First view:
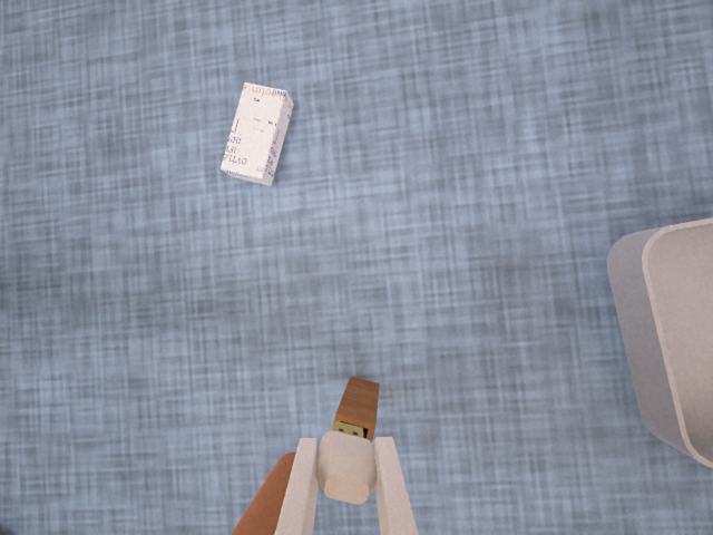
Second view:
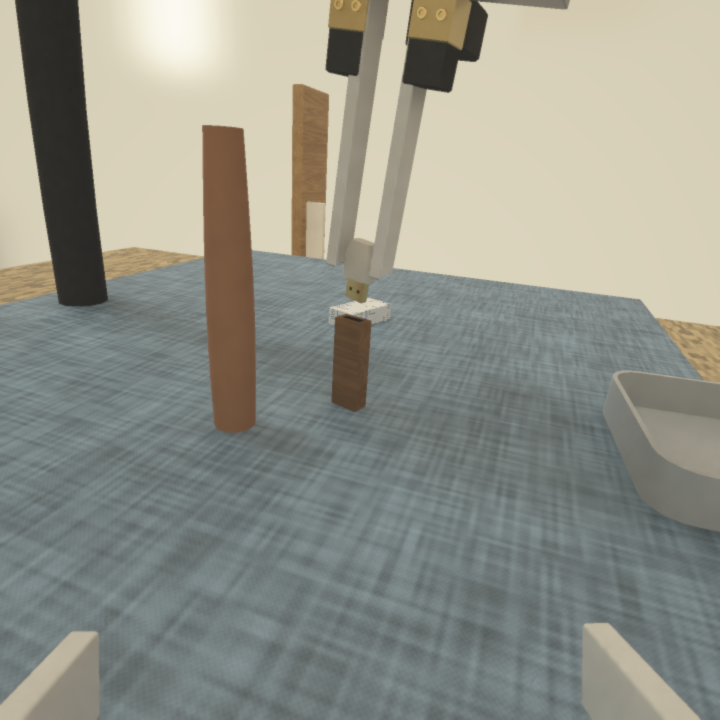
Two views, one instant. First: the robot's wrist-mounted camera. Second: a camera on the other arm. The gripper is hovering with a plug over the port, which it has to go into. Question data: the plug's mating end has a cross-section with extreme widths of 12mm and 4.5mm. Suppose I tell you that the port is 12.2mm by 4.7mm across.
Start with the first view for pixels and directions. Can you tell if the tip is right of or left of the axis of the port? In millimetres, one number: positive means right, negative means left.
-2.7

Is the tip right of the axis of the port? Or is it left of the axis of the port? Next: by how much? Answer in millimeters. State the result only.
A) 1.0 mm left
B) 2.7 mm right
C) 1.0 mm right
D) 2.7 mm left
D

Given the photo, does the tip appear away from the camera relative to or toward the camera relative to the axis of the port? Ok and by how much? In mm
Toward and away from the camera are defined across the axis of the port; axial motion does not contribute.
toward, 4.3 mm

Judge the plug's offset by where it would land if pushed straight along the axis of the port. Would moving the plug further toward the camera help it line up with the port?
No

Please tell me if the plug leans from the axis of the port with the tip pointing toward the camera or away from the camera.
toward

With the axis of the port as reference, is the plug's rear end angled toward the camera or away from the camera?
away

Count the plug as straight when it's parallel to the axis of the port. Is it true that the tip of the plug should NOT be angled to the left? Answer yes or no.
yes

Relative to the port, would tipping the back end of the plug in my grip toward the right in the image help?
No

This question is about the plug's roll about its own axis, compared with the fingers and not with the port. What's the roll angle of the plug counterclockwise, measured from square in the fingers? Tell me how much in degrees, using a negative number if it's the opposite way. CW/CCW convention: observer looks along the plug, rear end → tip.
-15
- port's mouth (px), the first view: (353, 430)
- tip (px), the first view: (346, 429)
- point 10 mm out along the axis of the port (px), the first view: (350, 442)
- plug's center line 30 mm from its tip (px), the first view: (346, 485)
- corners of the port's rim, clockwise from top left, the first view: (340, 420), (368, 428), (366, 439), (338, 431)
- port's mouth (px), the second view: (353, 318)
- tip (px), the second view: (355, 299)
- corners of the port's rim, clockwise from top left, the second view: (341, 317), (347, 315), (364, 320), (359, 322)
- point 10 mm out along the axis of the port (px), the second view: (354, 300)
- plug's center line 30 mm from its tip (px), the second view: (364, 245)
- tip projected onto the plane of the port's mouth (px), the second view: (354, 316)
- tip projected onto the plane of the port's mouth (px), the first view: (349, 418)
